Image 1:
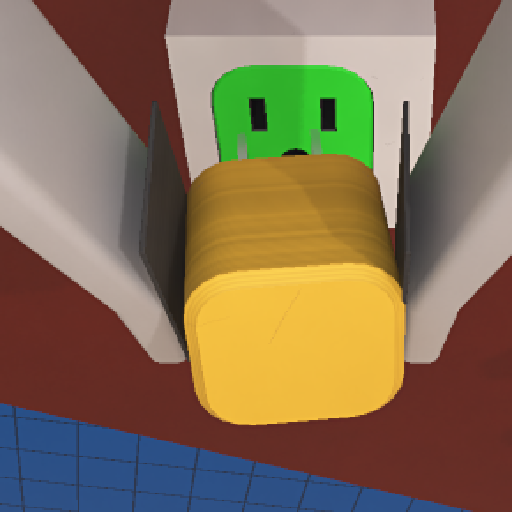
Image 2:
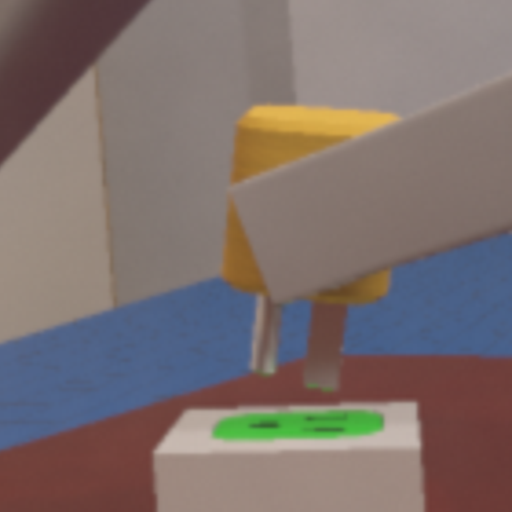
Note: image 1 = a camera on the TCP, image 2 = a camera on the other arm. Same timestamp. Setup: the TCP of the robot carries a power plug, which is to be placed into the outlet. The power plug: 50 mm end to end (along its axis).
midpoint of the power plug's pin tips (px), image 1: (280, 171)
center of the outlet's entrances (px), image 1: (294, 137)
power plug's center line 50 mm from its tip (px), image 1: (298, 355)
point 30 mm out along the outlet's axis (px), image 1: (287, 255)
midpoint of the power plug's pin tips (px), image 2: (294, 375)
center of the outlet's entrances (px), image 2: (296, 424)
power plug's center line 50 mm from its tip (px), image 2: (323, 117)
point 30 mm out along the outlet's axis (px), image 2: (285, 269)
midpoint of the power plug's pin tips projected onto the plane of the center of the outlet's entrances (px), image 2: (297, 422)
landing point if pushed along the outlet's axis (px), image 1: (283, 137)
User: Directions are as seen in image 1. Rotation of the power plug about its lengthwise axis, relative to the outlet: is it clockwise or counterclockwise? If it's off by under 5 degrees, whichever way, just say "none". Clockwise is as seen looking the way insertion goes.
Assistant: none
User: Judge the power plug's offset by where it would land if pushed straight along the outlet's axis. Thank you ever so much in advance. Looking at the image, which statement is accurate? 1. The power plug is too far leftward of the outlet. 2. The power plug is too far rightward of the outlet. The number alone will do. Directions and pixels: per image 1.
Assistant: 1
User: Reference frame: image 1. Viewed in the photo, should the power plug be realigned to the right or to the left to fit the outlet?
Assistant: Right
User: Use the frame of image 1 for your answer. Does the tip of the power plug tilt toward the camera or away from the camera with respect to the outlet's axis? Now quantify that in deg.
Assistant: away, 11.0 degrees
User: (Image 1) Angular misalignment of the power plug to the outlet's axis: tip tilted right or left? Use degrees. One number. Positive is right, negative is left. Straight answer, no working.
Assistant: -5.2
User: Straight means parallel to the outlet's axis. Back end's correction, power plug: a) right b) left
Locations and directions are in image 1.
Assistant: b
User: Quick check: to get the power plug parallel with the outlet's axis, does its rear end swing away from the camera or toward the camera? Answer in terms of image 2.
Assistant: away
